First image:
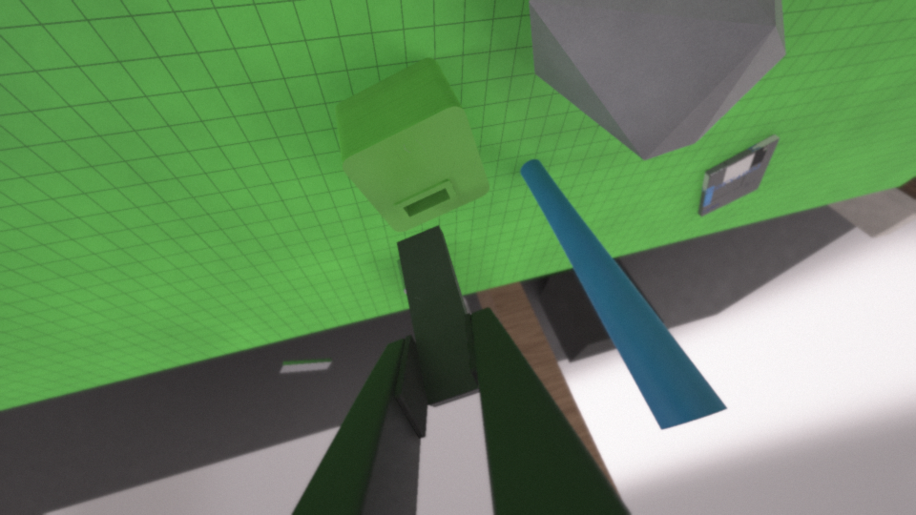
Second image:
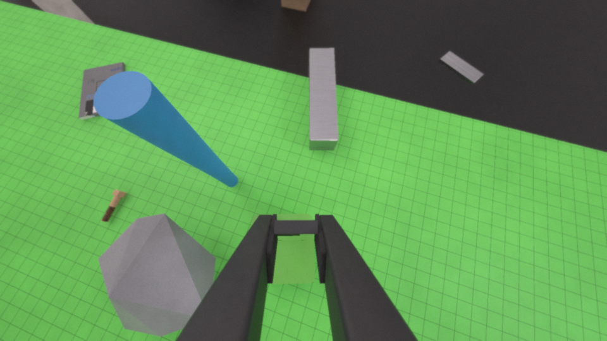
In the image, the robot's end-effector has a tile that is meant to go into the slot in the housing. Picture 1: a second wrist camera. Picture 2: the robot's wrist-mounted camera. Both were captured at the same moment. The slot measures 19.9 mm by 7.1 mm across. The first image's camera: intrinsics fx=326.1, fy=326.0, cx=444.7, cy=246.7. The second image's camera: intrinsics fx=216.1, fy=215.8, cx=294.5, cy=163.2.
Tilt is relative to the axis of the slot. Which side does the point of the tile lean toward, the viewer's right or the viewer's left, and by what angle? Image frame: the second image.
The viewer's left, 2°

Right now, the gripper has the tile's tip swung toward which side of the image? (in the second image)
Left

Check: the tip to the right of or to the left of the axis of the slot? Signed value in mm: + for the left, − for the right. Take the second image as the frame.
-7.2

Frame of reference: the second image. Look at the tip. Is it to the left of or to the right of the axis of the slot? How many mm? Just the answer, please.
right, 7.2 mm

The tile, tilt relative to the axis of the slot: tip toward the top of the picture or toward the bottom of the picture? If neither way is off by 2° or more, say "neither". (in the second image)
neither
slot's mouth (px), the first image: (427, 203)
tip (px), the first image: (419, 237)
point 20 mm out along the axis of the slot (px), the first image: (438, 238)
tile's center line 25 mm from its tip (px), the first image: (433, 290)
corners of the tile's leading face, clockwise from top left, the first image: (396, 241), (438, 224), (442, 232), (402, 248)
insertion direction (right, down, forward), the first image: [-0.27, -0.78, 0.57]
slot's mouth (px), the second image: (286, 231)
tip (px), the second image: (295, 230)
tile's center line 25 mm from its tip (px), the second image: (295, 229)
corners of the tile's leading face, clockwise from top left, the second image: (282, 225), (309, 225), (309, 234), (282, 234)
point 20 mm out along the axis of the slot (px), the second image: (284, 230)
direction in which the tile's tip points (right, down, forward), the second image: [0.00, 0.31, 0.95]
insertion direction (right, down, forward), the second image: [0.03, 0.32, 0.95]
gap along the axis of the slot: 15.2 mm
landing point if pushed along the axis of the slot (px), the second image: (296, 230)
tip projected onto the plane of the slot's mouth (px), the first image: (412, 210)
